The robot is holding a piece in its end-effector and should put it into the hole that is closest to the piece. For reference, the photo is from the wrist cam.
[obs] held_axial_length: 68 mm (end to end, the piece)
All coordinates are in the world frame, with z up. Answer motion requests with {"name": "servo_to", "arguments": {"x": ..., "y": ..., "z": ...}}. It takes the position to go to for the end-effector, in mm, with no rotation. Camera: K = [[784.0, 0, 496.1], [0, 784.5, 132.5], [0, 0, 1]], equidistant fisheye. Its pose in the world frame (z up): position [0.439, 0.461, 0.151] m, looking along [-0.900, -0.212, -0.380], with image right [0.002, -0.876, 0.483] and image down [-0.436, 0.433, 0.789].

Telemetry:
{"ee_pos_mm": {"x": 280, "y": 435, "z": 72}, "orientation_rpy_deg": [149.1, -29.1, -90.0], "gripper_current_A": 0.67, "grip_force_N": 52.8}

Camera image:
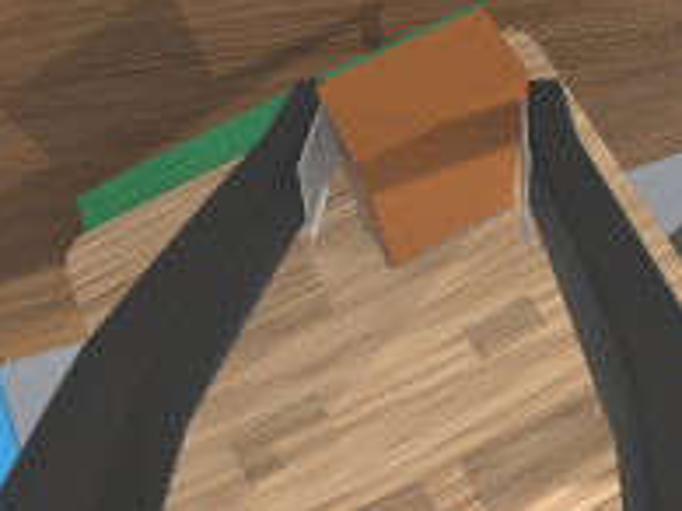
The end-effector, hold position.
{"name": "servo_to", "arguments": {"x": 280, "y": 435, "z": 72}}
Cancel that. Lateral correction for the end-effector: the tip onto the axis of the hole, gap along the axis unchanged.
{"name": "servo_to", "arguments": {"x": 280, "y": 435, "z": 72}}
